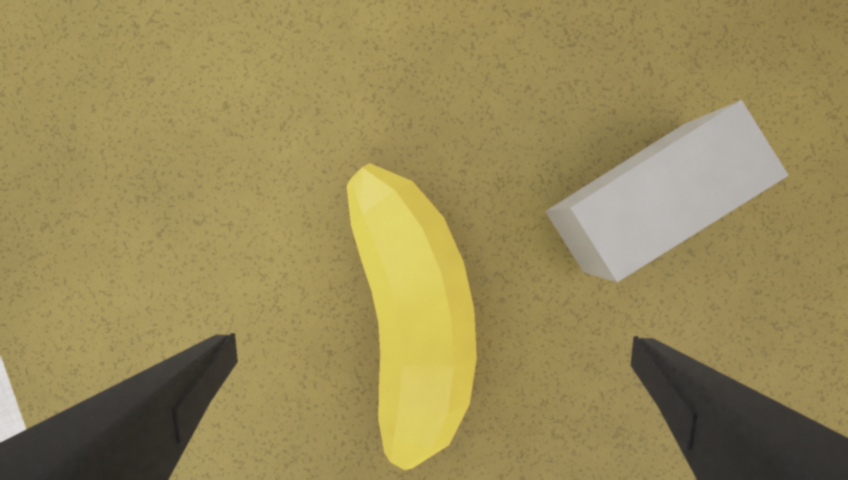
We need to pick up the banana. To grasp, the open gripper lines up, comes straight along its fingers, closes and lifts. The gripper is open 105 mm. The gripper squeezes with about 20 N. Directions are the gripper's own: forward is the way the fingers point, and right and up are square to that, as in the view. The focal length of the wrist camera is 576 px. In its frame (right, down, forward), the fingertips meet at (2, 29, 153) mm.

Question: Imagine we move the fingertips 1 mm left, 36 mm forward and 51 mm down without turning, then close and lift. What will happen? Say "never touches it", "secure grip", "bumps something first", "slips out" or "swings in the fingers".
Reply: secure grip

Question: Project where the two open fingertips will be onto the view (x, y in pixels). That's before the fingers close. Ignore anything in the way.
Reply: (279, 430) and (578, 433)

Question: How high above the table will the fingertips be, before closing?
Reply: 4 mm
